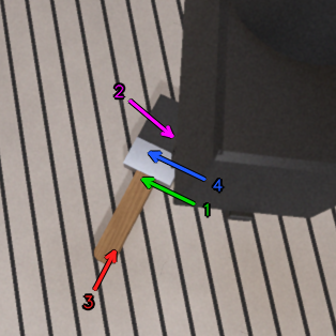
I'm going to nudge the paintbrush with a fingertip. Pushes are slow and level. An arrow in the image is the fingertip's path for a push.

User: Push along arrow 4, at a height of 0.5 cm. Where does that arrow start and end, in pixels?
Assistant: From [204, 179] to [150, 153]

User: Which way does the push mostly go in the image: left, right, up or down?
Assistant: left

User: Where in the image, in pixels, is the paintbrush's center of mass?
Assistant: [150, 169]

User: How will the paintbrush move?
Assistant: It slides, and turns counterclockwise by about 20° (seen from above).
